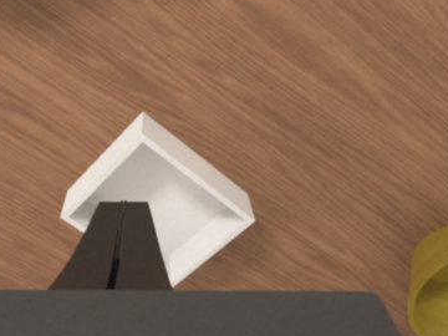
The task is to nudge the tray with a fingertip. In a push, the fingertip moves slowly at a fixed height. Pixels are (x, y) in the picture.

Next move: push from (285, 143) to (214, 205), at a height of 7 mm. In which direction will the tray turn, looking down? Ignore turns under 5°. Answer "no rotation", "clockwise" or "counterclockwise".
clockwise
